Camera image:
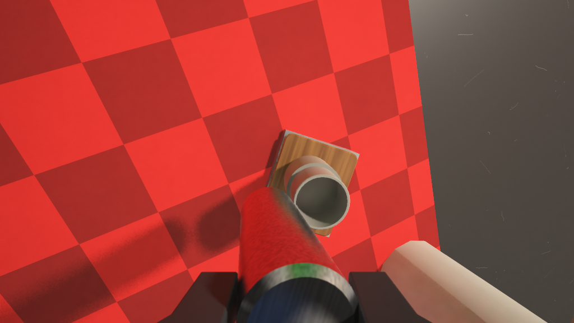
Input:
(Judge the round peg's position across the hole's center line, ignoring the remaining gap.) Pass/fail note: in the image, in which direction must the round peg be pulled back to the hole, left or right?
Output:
Right
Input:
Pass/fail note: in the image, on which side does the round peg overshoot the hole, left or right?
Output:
Left
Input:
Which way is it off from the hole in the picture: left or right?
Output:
Left
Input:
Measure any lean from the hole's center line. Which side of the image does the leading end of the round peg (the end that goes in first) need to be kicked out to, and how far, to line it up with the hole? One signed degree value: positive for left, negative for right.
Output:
-5°
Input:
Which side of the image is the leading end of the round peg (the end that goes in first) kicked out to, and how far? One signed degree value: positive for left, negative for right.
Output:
5°
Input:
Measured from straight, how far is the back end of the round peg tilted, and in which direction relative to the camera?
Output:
3°, toward the camera
